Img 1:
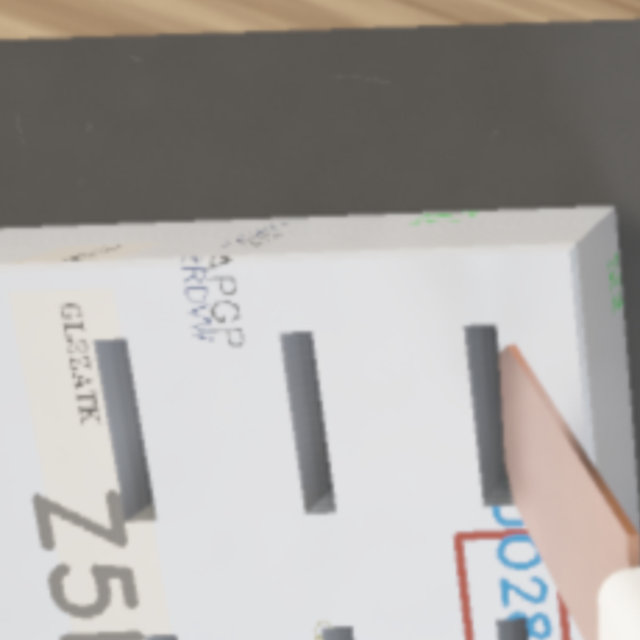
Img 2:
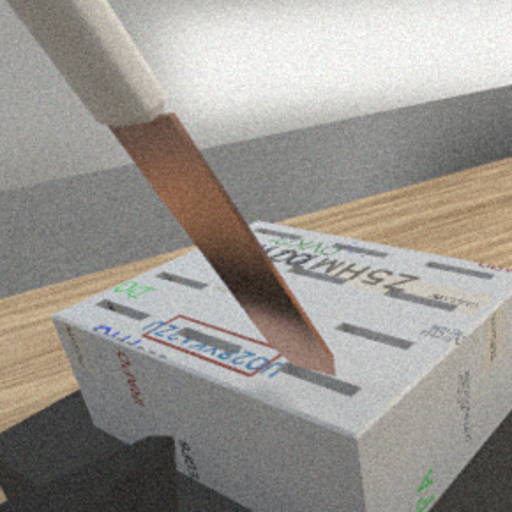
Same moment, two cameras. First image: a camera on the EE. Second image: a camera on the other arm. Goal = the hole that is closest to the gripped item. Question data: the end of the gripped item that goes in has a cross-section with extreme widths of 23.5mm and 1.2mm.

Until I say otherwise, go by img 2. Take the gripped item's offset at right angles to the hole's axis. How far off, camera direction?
4 mm too close to the camera.

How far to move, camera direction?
4 mm away from the camera.

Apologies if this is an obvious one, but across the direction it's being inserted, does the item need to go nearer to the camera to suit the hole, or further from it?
further

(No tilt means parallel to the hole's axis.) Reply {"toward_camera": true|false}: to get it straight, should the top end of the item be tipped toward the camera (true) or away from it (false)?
{"toward_camera": false}

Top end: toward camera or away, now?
toward

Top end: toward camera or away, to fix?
away

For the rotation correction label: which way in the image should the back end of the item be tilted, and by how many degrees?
Right, 20°

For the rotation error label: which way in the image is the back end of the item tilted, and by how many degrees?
Left, 20°

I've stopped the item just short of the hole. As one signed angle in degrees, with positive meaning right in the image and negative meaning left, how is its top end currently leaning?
-20°

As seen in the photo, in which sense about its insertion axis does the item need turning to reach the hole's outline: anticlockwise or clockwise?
anticlockwise

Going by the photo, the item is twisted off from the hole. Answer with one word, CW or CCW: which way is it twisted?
CW
